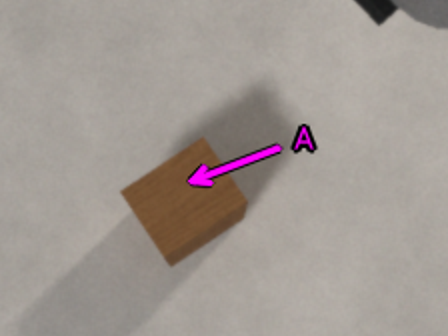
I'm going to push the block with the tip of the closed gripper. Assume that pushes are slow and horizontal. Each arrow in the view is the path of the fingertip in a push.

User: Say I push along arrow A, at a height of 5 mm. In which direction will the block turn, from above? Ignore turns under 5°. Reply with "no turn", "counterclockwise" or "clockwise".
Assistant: counterclockwise
